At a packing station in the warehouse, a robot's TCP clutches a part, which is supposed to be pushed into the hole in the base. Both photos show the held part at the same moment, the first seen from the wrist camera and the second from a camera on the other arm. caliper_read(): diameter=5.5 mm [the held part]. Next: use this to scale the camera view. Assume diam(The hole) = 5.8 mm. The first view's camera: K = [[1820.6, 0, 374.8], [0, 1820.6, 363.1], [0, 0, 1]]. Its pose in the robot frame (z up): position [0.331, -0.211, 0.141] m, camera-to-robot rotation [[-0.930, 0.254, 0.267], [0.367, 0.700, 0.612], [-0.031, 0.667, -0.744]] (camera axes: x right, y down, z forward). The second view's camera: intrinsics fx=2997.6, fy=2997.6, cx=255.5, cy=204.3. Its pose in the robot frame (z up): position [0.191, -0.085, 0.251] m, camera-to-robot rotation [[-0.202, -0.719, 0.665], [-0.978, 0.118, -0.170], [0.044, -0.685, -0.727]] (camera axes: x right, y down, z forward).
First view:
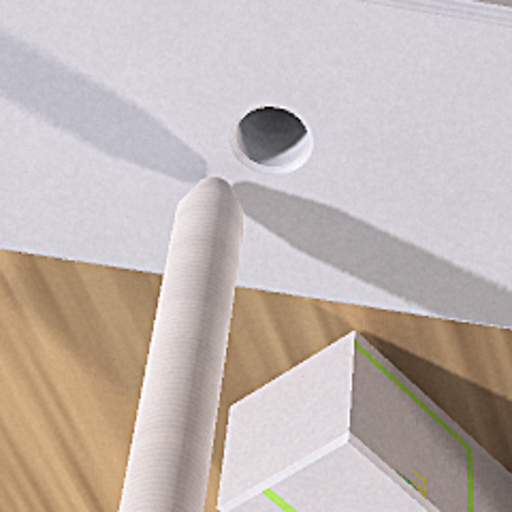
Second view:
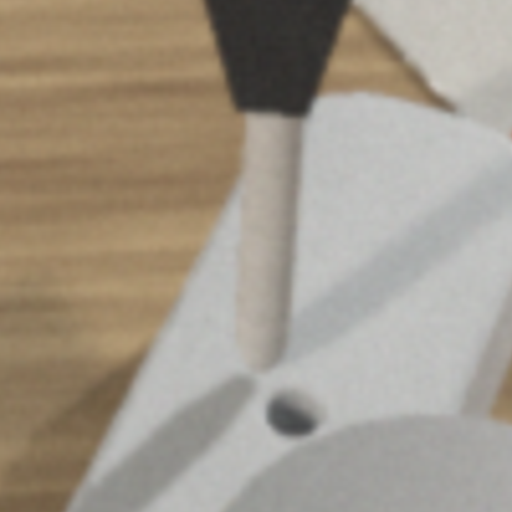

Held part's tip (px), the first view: [214, 192]
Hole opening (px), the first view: [271, 140]
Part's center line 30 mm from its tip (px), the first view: [170, 454]
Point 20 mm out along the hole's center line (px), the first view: [251, 301]
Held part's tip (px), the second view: [260, 360]
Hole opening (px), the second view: [294, 412]
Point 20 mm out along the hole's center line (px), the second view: [305, 277]
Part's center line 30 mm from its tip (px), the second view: [274, 150]
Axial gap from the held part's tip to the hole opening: 0.0013 m
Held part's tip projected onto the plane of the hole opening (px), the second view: [260, 369]
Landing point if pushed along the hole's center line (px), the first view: [215, 182]
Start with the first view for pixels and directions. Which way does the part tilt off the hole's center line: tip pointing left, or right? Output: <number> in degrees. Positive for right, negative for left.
0.1
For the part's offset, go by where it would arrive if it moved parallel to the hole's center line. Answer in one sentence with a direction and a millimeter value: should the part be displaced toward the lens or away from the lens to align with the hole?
It should be displaced 4.9 mm toward the lens.
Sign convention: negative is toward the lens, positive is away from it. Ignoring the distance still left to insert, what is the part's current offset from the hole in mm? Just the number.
4.9
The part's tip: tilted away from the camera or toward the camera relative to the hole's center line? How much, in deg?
Toward, 0.3 degrees
